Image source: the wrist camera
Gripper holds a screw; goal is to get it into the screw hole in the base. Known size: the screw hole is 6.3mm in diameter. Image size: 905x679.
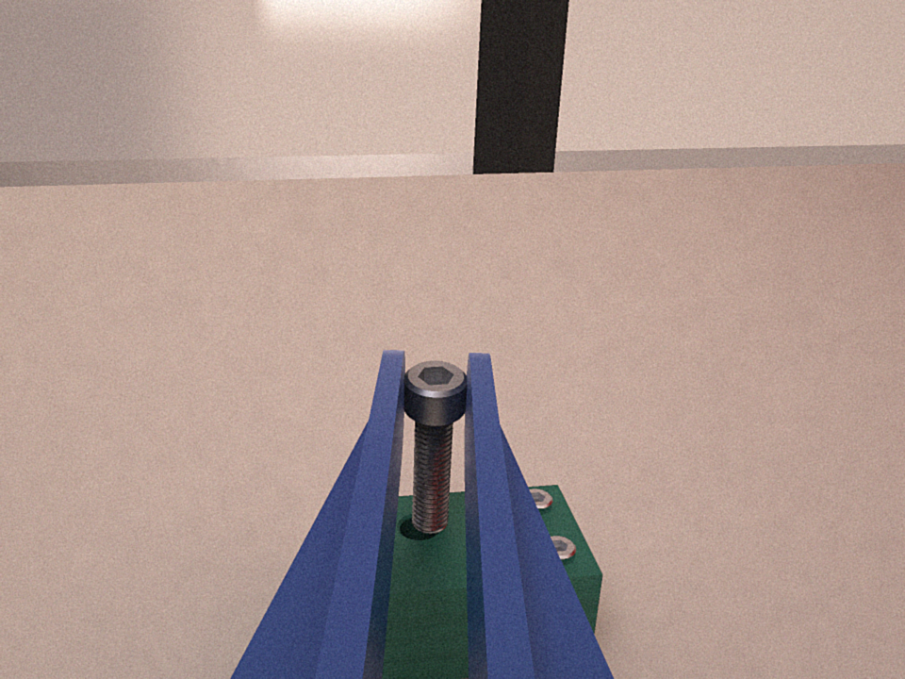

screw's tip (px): (430, 521)
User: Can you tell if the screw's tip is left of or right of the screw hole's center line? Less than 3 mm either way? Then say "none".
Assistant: none
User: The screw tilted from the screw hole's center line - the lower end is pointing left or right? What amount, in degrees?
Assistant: 0°
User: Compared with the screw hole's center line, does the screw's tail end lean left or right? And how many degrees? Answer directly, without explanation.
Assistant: 0°
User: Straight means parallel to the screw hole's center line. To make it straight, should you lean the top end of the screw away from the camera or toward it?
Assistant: away
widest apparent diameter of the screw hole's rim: 39 px
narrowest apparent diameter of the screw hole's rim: 24 px
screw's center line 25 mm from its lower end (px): (435, 395)
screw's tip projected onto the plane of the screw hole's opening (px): (429, 524)
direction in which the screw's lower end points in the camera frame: [-0.05, 0.85, 0.52]
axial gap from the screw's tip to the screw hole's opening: 0 mm
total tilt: 6°
